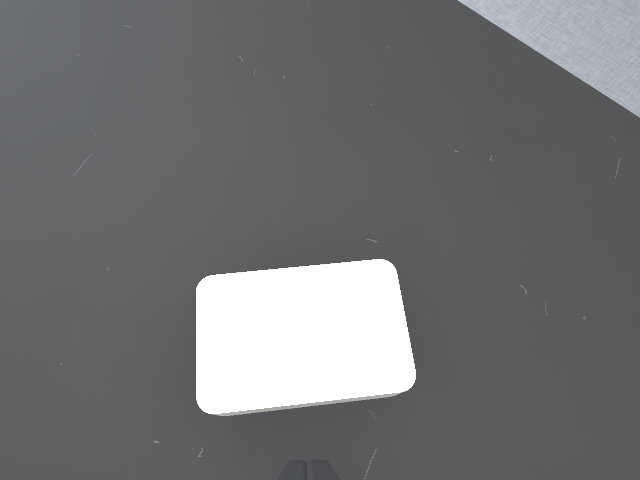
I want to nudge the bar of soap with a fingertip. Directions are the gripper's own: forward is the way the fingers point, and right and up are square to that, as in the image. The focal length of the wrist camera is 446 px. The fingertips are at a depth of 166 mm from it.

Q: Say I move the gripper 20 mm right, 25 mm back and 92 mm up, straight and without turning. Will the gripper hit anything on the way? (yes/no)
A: no
